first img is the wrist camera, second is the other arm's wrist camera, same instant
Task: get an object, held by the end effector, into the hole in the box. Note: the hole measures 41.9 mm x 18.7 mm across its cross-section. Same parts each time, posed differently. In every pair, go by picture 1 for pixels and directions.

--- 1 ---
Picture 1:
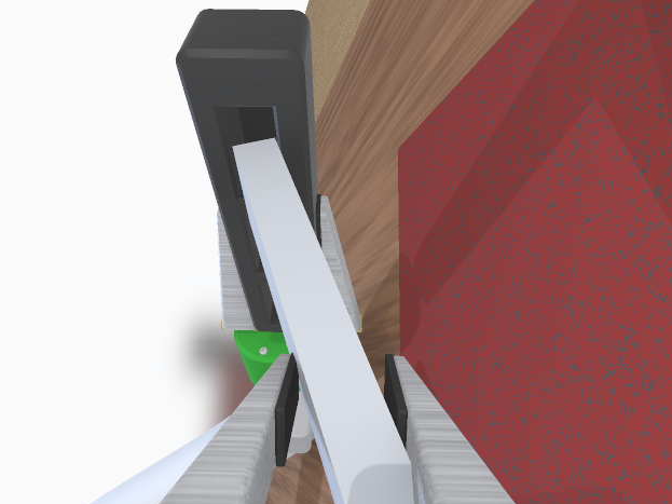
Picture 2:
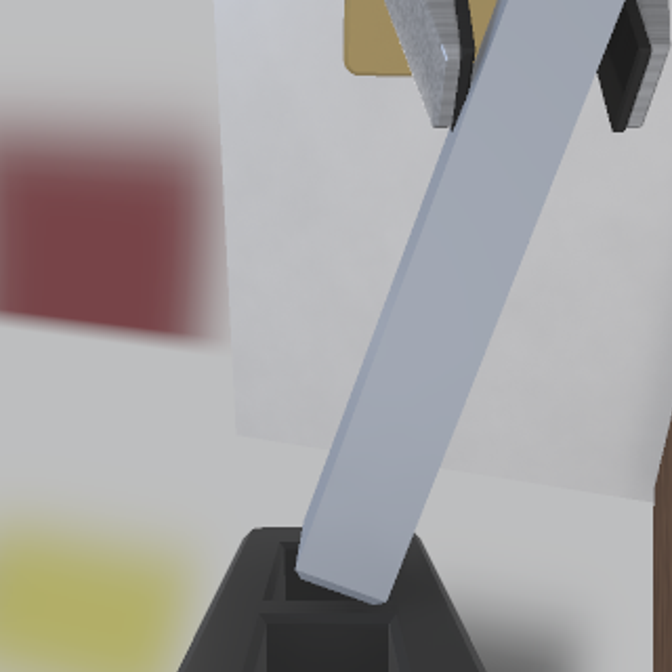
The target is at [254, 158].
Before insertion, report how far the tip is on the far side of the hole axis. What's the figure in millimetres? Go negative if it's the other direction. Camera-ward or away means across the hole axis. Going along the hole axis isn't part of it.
7.6

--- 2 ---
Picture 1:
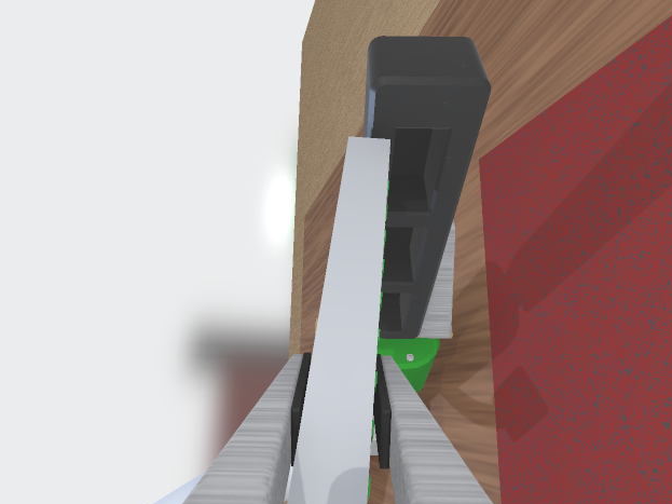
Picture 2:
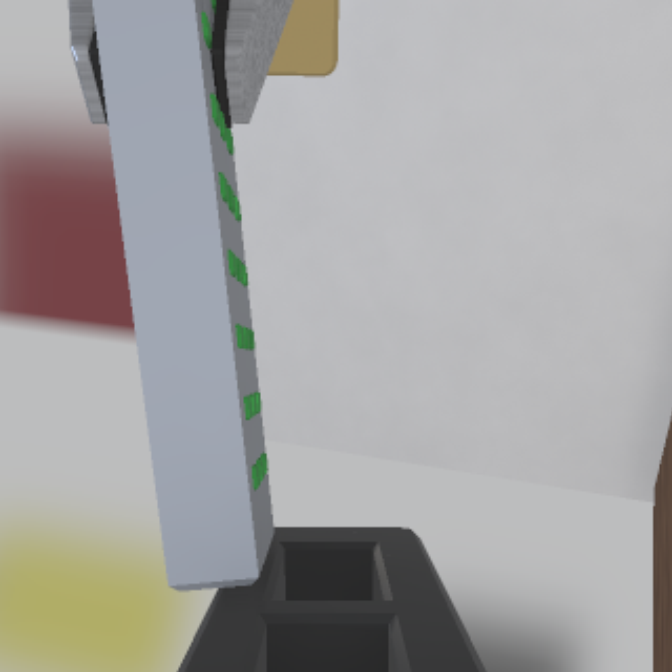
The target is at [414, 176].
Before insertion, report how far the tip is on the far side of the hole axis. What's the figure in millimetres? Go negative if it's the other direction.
-2.9
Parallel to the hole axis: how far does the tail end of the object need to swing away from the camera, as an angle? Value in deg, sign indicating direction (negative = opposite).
1
